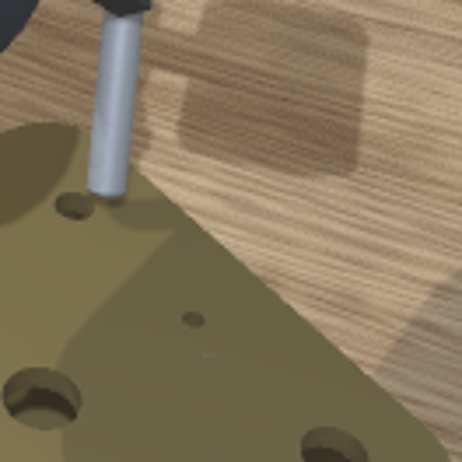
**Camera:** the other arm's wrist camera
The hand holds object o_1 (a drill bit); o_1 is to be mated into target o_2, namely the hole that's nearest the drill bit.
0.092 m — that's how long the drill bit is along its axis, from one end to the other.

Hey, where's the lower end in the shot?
(105,193)
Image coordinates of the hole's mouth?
(74,205)
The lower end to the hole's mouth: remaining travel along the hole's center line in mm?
4.4 mm
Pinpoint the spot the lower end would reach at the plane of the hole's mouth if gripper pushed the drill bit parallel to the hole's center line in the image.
(103,209)
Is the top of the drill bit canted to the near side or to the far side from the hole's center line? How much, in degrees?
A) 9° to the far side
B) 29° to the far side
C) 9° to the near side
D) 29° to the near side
B
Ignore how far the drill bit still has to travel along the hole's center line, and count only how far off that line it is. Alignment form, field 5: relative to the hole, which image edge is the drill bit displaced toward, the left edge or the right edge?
Right edge
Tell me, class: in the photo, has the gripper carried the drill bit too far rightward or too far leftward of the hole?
It has carried it too far rightward.
